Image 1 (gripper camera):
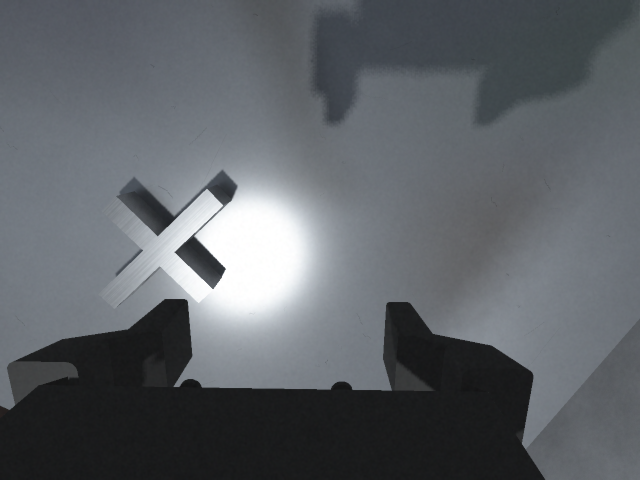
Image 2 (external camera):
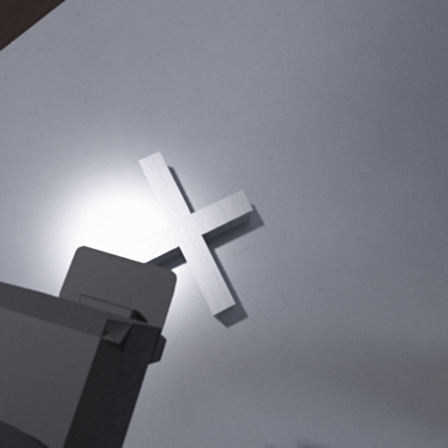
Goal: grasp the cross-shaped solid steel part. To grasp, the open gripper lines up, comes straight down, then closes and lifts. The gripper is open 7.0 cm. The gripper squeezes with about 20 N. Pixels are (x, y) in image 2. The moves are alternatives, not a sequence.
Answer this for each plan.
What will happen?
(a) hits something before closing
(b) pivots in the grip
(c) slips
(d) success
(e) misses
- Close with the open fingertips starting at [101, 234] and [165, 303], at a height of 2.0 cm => b
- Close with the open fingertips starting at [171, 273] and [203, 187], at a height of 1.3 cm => d
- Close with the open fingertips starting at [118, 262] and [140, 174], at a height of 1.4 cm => a
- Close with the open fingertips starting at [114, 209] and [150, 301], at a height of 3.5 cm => e
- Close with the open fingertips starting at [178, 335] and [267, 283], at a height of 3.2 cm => e
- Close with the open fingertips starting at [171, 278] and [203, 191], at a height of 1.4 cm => d
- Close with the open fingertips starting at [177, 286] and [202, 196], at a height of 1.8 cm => d
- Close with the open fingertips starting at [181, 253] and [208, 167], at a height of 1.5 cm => a
